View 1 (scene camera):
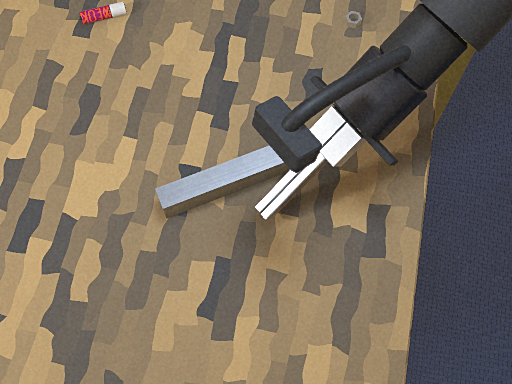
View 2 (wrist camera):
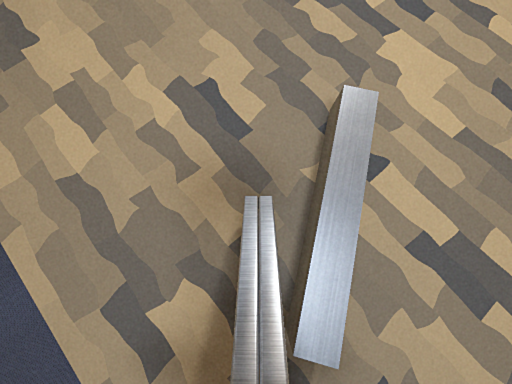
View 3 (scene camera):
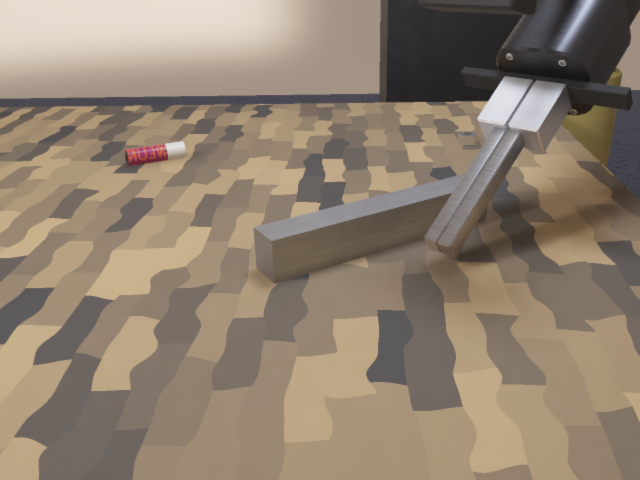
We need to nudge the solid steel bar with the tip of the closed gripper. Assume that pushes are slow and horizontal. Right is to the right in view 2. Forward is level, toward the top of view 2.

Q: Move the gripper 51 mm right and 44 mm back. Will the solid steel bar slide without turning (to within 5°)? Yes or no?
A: No

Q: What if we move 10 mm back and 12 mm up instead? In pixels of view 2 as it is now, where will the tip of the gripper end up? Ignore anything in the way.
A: [258, 217]

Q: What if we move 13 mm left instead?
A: [238, 202]

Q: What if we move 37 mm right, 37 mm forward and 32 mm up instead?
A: [328, 122]
